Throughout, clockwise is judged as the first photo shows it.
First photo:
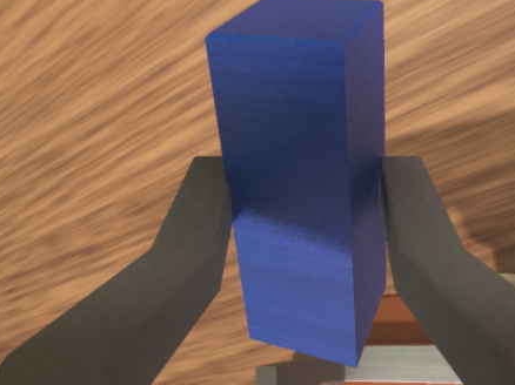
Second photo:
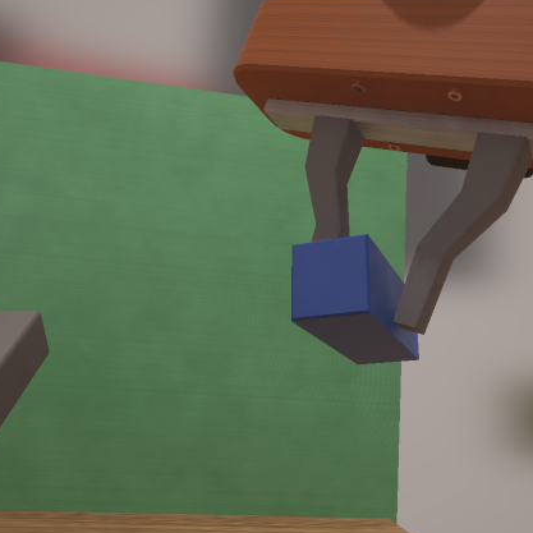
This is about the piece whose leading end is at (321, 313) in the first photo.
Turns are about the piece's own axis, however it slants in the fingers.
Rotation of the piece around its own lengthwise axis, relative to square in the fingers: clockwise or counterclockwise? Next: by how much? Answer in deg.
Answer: clockwise, 21 degrees
